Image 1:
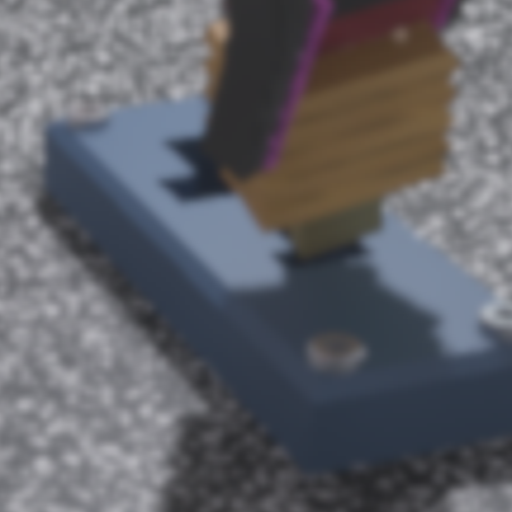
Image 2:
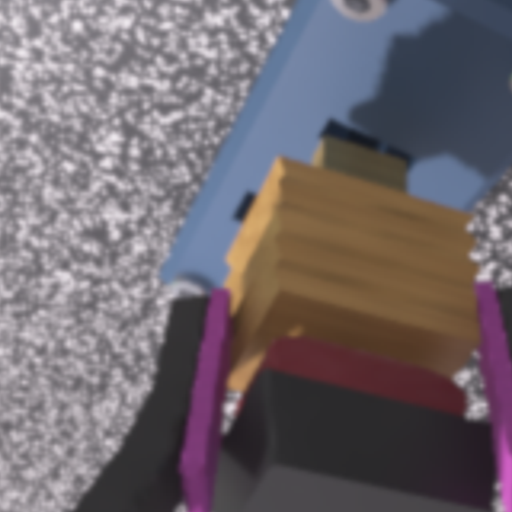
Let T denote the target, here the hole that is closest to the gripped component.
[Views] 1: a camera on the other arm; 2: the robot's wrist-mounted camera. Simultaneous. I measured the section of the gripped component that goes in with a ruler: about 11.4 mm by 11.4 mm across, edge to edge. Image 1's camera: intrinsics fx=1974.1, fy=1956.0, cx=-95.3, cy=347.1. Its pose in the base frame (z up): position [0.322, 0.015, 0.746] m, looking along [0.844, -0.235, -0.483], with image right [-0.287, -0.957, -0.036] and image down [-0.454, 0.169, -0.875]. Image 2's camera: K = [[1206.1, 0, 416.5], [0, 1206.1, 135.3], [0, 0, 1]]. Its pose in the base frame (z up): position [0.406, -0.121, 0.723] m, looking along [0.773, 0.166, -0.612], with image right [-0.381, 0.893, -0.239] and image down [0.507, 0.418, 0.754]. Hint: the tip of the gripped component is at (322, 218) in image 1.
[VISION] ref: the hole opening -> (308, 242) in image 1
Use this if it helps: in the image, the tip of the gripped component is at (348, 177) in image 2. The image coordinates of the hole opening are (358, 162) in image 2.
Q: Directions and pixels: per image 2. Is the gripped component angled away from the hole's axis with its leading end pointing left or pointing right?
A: Left
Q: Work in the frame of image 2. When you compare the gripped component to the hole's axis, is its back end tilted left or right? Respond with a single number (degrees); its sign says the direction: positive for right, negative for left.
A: 13
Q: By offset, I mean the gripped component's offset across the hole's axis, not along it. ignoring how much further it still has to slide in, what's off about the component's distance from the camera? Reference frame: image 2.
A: it's too close
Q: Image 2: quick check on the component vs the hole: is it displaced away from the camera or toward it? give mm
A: toward the camera, 1.8 mm
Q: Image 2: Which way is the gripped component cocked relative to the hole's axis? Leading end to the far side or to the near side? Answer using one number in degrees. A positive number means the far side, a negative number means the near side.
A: 15
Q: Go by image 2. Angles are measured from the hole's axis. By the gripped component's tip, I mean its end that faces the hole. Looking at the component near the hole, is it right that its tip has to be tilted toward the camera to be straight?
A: Yes
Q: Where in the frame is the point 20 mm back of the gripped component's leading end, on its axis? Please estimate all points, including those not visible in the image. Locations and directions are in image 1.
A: (326, 105)
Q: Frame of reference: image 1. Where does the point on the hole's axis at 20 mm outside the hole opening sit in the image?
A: (318, 102)
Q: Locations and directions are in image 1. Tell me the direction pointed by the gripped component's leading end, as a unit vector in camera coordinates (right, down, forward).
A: [0.13, 0.66, 0.74]
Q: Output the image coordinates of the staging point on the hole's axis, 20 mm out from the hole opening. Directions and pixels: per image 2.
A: (313, 288)
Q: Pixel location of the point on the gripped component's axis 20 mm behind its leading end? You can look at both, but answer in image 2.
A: (350, 291)
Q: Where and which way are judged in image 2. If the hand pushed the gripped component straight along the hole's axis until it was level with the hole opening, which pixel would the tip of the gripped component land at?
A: (356, 153)
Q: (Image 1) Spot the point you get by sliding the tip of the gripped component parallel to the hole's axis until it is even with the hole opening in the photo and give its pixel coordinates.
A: (320, 246)
